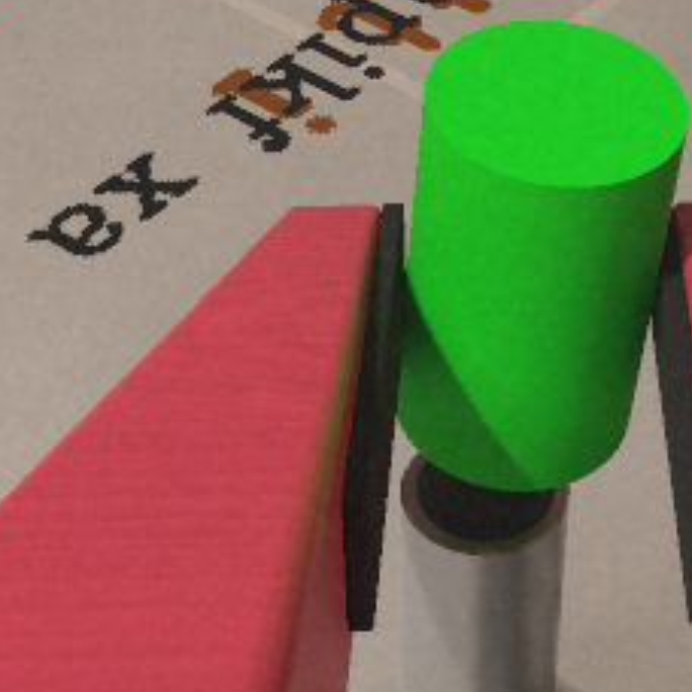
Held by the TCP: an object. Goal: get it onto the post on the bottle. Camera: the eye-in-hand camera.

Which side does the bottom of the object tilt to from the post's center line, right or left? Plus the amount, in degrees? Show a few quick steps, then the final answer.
Bottom at (512, 404)
20 mm back along its center line: (549, 154)
If it were straight, that would be at (523, 152)
The difference has a component of 25.6 px right
At about 18.04 px/mm, that's 25.6 / 18.04 = 1.4 mm
Its rear end leans asin(1.4 / 20) = 4° that way, so its bottom points left
Final answer: 4° left
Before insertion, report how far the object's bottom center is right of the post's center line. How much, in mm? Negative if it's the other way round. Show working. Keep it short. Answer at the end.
Bottom at (512, 404), post at (485, 487)
Gap along the axis ≈ 9.5 mm
Pushed straight on, it lands at (507, 508)
Its miss has a component of 22.6 px right
Scale that way ≈ 15.6 px/mm
Offset = 22.6 / 15.6 = 1.4 mm
Final answer: 1.4
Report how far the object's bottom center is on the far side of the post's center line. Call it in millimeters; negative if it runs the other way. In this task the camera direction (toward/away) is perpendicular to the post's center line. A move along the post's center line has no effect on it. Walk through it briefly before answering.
Bottom at (512, 404), post at (485, 487)
Gap along the axis ≈ 9.5 mm
Pushed straight on, it lands at (507, 508)
Its miss has a component of 20.0 px closer to the camera
Scale that way ≈ 11.85 px/mm
Offset = 20.0 / 11.85 = 1.7 mm
Final answer: -1.7
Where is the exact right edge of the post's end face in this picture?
(570, 490)
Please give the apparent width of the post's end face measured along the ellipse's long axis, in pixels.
170
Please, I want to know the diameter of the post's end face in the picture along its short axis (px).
128
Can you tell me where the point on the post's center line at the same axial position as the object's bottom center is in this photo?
(489, 383)
